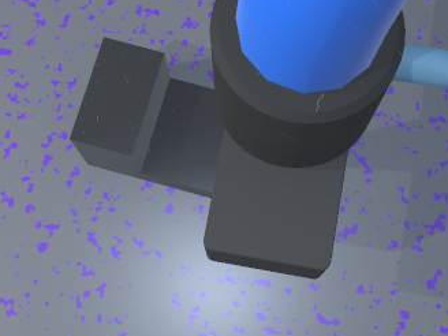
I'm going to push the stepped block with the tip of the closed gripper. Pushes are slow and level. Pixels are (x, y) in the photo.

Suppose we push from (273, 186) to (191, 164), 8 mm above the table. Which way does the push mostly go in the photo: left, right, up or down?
left

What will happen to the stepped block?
It slides, and turns clockwise by about 5° (seen from above).
